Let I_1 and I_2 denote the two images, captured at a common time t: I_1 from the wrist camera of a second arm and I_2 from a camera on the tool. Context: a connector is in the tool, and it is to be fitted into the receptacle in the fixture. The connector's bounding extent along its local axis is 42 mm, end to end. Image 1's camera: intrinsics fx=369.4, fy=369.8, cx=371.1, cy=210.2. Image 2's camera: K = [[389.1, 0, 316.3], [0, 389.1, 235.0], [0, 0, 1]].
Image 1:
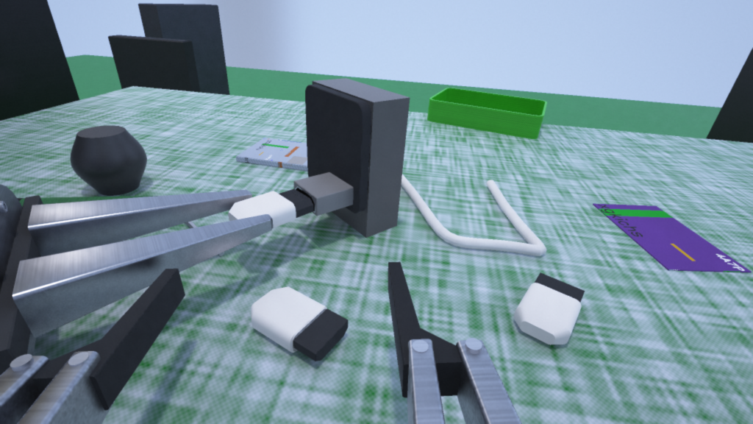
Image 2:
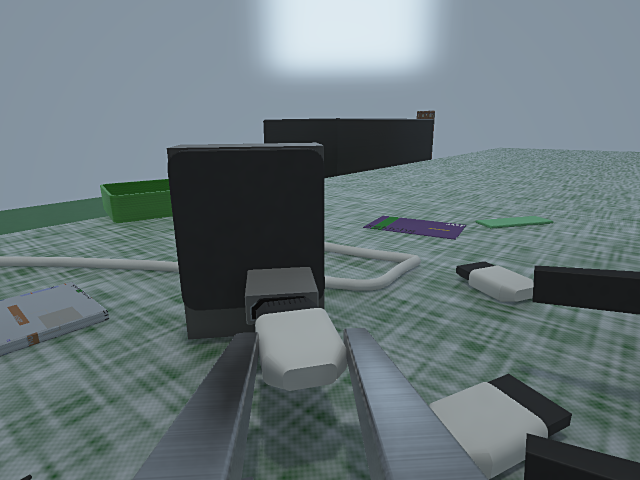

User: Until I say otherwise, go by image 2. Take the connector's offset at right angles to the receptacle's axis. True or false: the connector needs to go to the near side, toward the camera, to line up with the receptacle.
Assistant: False

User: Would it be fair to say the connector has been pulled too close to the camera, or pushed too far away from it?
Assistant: pulled

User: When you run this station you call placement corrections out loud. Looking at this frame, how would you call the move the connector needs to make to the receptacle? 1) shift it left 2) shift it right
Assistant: 1

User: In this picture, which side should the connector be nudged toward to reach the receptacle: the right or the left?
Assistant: It should be nudged toward the left.

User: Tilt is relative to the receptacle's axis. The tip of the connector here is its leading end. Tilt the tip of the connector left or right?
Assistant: Right
